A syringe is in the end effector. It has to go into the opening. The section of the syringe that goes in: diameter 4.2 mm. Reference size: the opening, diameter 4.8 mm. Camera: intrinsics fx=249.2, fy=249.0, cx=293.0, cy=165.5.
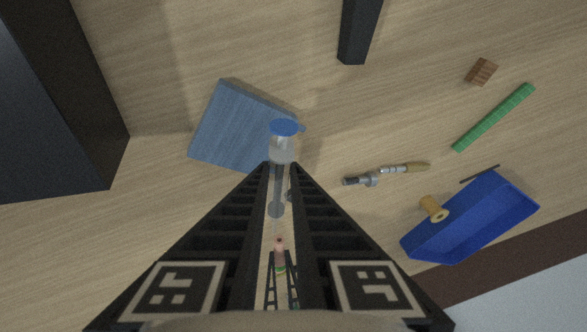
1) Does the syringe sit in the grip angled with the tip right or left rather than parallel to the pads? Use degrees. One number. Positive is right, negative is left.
-3
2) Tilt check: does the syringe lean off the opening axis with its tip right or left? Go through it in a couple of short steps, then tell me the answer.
Tip at (273, 232)
50 mm back along its center line: (277, 190)
If it were straight, that would be at (273, 190)
The difference has a component of 4.1 px right
At about 1.45 px/mm, that's 4.1 / 1.45 = 2.8 mm
Its rear end leans asin(2.8 / 50) = 3° that way, so its tip points left
Answer: left
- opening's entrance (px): (279, 239)
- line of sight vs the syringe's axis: 34°
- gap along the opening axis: 11.4 mm
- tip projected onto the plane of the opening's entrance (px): (273, 239)
